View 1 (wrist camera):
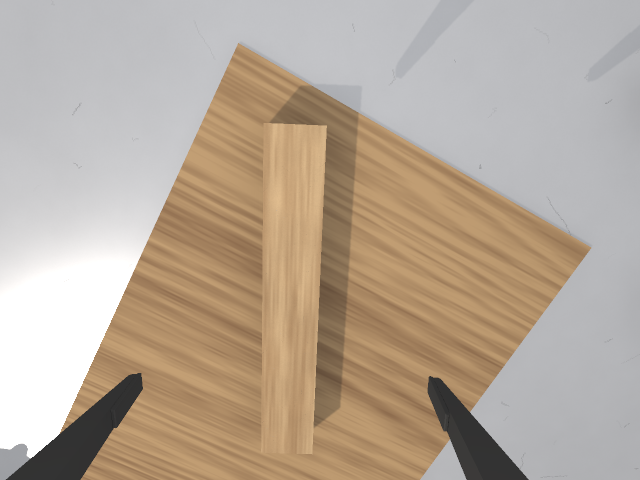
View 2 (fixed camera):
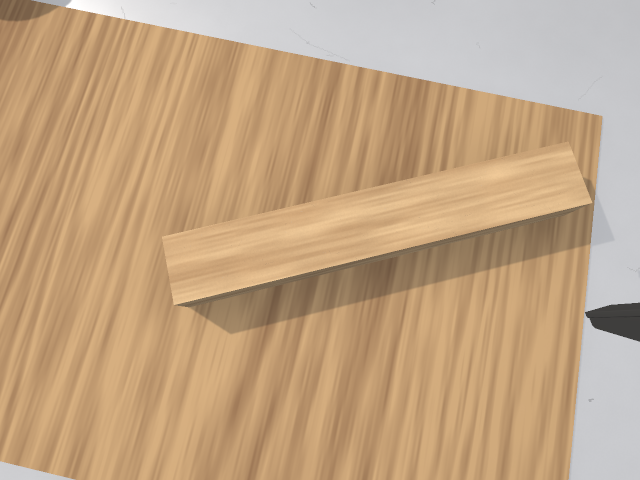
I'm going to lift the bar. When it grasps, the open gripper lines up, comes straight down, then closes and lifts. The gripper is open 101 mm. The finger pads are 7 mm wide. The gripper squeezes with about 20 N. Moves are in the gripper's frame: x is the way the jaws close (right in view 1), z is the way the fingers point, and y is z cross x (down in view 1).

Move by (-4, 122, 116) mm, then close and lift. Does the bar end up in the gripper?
Yes.

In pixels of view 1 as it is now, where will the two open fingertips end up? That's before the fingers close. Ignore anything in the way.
(219, 438) and (365, 439)

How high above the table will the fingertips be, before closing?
16 mm
